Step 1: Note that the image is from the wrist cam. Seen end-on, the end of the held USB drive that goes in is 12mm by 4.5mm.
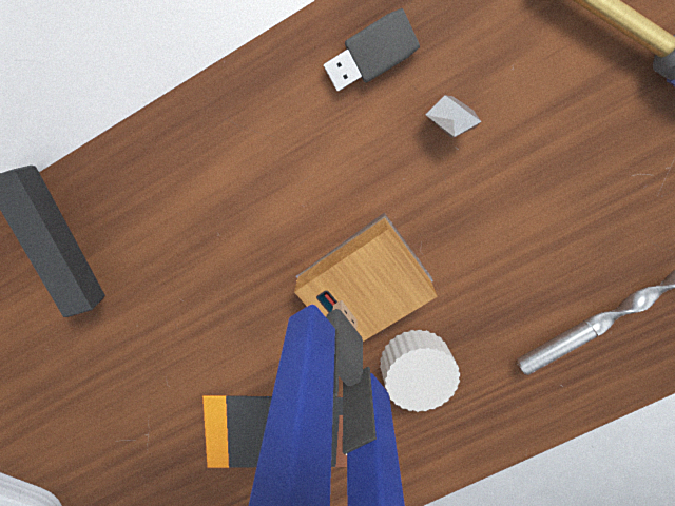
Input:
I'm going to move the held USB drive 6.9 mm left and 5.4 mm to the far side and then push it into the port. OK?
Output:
Yes. It's already straight, so go ahead.
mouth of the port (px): (330, 304)
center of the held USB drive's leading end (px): (345, 312)
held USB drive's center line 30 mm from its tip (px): (343, 353)
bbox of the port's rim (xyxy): [317, 291, 342, 316]
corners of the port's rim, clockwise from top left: (317, 297), (326, 291), (342, 310), (333, 316)
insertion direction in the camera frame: [0.02, -0.39, 0.92]
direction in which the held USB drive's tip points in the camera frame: [0.04, -0.37, 0.93]
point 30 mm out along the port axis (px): (327, 340)
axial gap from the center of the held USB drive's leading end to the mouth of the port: 16.4 mm
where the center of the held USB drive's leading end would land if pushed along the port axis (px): (345, 294)
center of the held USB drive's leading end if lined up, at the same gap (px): (328, 322)
